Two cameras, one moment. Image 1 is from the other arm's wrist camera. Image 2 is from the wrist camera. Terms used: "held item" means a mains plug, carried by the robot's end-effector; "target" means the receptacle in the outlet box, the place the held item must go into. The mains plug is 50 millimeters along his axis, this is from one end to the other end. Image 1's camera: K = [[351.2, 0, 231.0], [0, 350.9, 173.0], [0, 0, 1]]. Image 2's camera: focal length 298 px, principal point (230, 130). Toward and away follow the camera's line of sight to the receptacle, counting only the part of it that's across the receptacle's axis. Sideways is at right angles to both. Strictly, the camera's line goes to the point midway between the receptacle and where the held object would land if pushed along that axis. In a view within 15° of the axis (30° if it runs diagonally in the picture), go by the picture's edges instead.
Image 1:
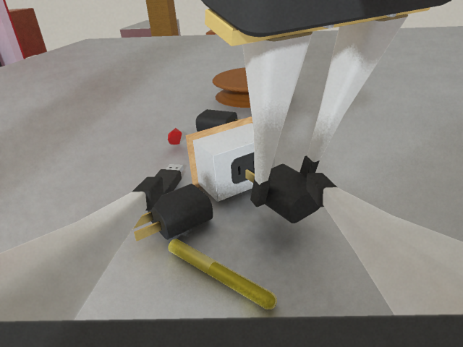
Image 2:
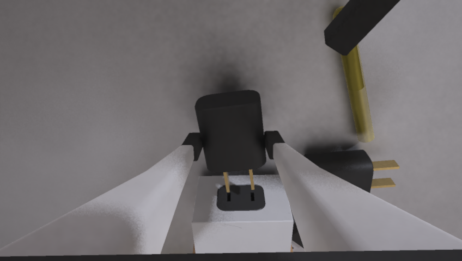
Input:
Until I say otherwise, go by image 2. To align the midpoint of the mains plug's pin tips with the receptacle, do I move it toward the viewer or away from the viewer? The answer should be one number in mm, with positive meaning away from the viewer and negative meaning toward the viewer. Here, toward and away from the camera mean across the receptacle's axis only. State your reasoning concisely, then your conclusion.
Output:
Image 2: tip at (240, 187), receptacle at (240, 196)
Image 1: tip at (253, 170), receptacle at (247, 167)
Let g be the gap along the axis, d the offset away from image 2's camera, and s the offset to the right in image 2
s ≈ 0.0 mm
In image 2 it looks 4.7 mm out along the axis: 0.74 g + 0.68 d = 4.7
In image 1 it looks -1.1 mm across the axis (down is positive): 0.69 d + 0.72 s = -1.1
Solving: g = 7.8 mm, d = -1.6 mm
Answer: 1.6
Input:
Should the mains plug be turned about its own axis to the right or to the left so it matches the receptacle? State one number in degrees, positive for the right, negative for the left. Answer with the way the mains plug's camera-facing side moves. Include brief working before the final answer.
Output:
Across its tip, its midline runs from (227, 189) to (254, 186)
Matched to the receptacle, that would run from (227, 189) to (254, 186)
So it's rolled about 0°
Answer: 0
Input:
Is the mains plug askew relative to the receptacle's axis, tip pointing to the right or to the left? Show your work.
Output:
Tip at (240, 187)
30 mm back along its center line: (233, 137)
If it were straight, that would be at (239, 138)
The difference has a component of 6.7 px to the left
At about 2.12 px/mm, that's 6.7 / 2.12 = 3.2 mm
Its rear end leans asin(3.2 / 30) = 6° that way, so its tip points to the right
Answer: Right
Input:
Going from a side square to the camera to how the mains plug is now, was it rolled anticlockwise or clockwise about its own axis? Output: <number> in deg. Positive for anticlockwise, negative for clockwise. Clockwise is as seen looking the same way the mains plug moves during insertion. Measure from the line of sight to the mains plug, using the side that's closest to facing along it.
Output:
-4
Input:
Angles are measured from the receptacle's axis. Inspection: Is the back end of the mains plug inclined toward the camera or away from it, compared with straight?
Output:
The back end is inclined 3° away from the camera.
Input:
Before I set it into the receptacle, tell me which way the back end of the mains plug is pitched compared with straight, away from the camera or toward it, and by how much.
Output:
Away from the camera by 3°
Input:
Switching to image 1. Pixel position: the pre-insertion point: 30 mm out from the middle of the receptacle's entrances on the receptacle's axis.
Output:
(272, 186)
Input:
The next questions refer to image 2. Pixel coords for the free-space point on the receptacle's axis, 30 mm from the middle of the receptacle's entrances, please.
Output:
(239, 150)
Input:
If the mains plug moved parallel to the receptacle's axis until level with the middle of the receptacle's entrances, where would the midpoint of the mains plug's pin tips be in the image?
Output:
(240, 199)
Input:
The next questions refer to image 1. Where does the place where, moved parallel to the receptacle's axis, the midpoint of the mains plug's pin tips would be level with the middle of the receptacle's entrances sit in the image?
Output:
(246, 165)
